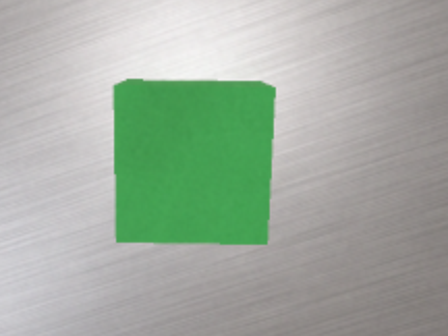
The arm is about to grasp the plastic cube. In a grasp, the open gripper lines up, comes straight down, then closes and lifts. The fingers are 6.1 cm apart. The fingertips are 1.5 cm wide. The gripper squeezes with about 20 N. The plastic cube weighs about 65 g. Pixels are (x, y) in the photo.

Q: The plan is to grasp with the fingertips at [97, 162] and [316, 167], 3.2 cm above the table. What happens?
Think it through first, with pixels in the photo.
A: Way in: clear.
The fingers overlap it by 1.0 cm from their tips.
Width at the pads: 4.1 cm
Once gripped, the pads press on it head-on.
Weight: about 65 g
Center of mass: [192, 156], 0.1 cm horizontally from the middle of where it's gripped
The pads can hold that.
Answer: It's held firmly, and lifts cleanly.
